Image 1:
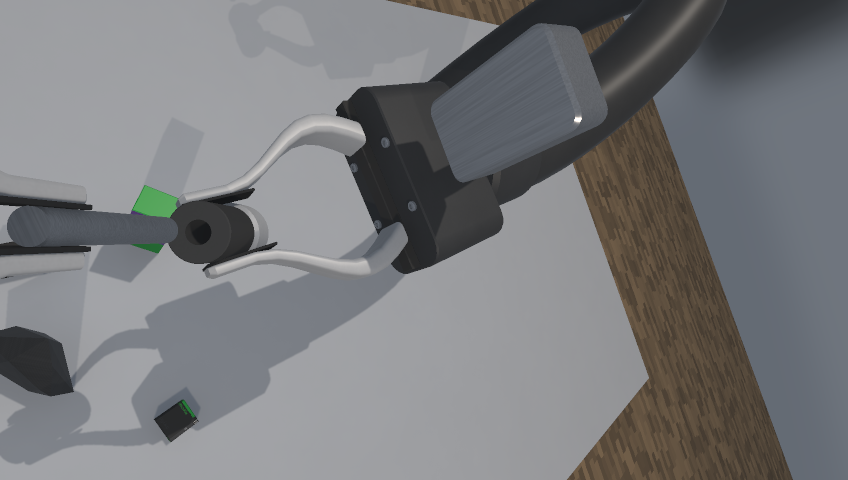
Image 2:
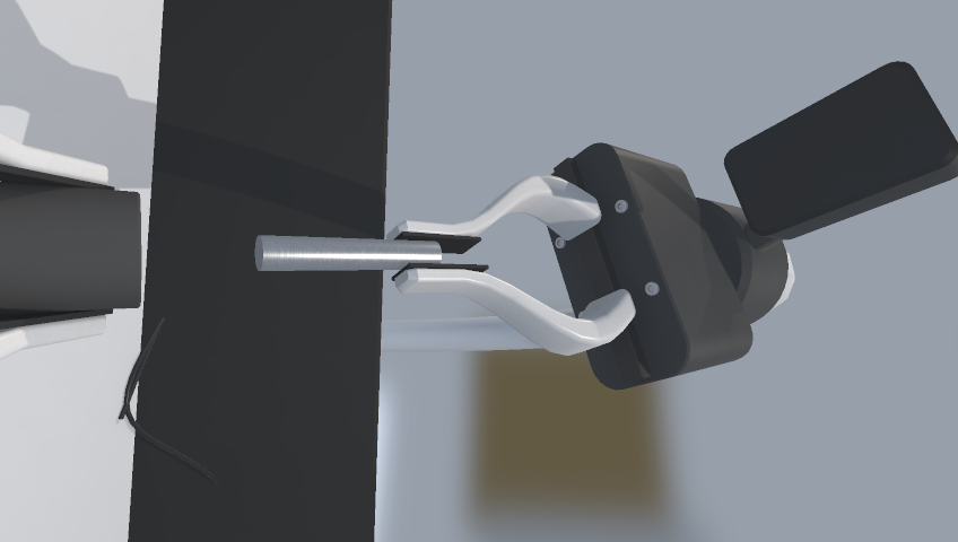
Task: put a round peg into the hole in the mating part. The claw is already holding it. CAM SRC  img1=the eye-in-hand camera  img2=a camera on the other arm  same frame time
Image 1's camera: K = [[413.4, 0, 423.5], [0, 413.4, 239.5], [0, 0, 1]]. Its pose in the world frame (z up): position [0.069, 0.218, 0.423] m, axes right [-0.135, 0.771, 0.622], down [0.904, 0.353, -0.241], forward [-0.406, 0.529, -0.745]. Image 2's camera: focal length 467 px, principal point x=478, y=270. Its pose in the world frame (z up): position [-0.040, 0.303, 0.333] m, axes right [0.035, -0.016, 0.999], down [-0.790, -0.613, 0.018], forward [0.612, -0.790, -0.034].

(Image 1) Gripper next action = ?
It's lined up and straight, so push it straight in.
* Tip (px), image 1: x=164, y=230
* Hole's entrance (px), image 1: x=198, y=232
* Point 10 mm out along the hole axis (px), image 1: x=183, y=231
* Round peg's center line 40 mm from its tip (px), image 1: x=55, y=227
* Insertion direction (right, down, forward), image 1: [-0.05, 0.00, 1.00]
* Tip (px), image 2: x=258, y=253
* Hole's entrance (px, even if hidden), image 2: x=140, y=250
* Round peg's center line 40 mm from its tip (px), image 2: x=414, y=255
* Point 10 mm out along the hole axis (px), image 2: x=198, y=251
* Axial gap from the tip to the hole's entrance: 22 mm
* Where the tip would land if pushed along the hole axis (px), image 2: x=140, y=251
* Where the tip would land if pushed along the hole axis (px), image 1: x=199, y=231
